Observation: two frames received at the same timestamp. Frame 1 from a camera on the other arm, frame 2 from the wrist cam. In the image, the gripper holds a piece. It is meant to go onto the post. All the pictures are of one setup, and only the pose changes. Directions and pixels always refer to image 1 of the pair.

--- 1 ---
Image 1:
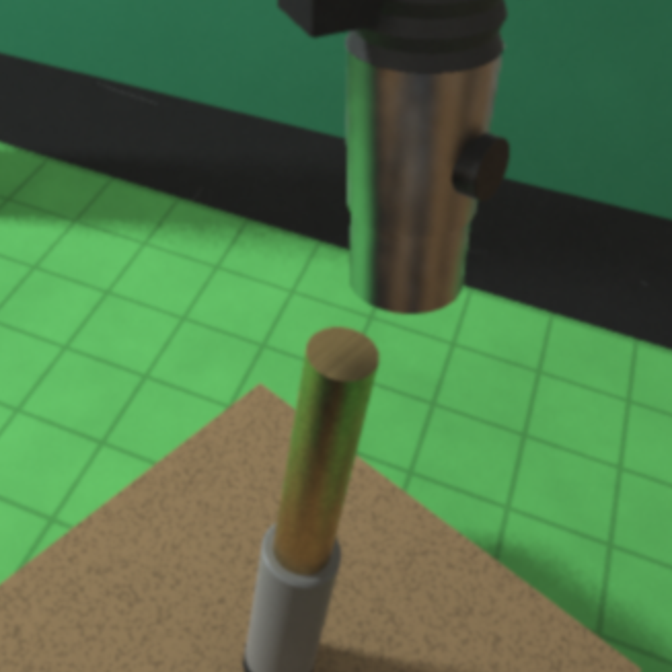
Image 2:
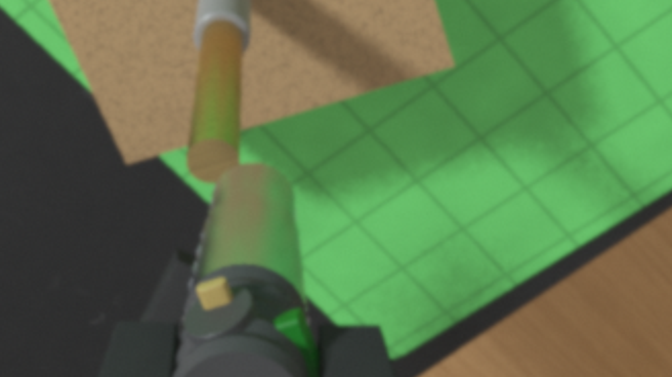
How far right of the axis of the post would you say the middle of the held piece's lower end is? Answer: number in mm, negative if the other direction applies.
7
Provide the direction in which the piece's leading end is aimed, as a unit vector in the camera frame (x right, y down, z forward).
[0.04, 0.82, 0.57]
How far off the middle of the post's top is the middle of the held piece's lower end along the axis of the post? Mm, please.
13 mm

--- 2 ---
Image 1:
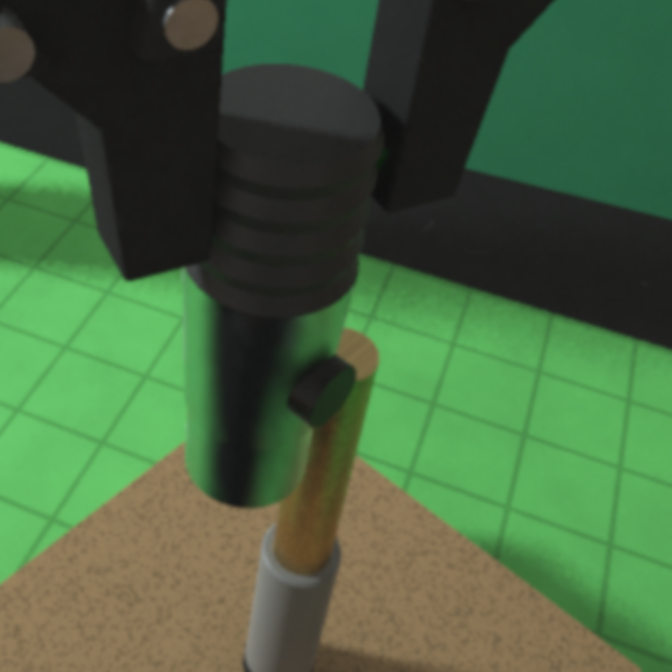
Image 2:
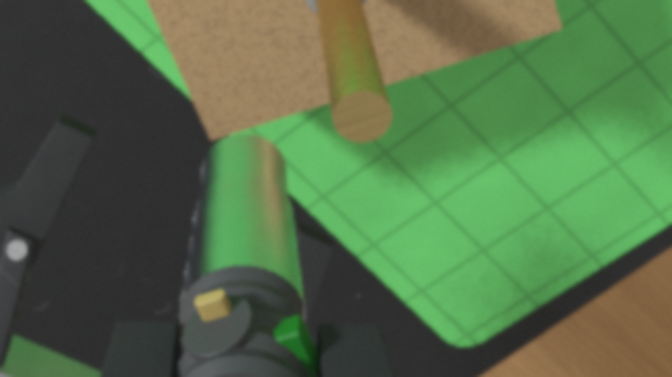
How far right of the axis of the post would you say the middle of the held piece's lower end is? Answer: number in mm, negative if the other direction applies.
-12
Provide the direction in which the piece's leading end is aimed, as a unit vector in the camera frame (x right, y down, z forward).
[-0.07, 0.74, 0.67]
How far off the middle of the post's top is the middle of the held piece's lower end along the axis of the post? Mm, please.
0 mm

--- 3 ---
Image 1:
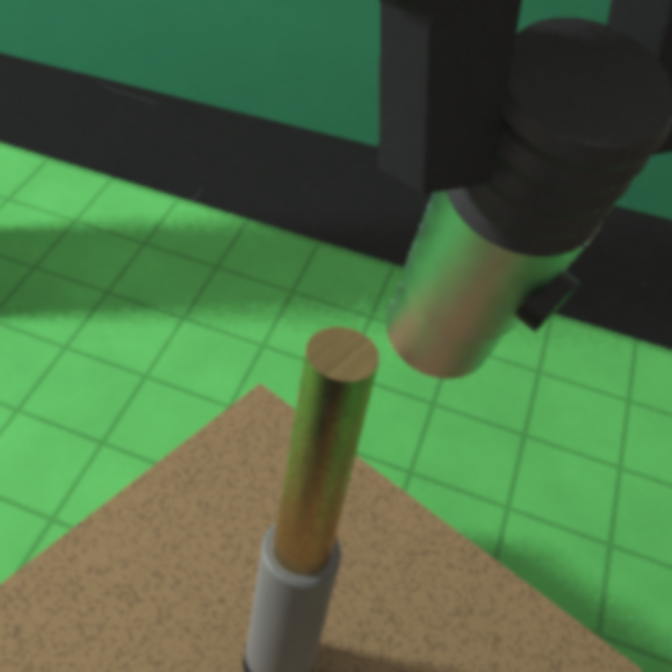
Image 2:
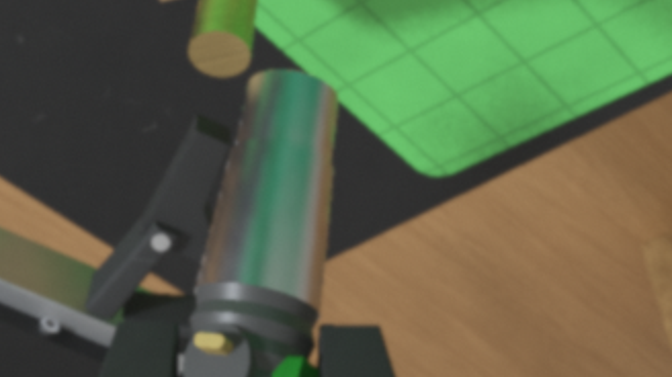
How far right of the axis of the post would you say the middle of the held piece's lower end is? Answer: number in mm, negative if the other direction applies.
14
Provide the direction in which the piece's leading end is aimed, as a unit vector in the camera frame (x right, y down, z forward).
[-0.09, 0.52, 0.85]
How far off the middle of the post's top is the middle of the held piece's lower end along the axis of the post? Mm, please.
4 mm
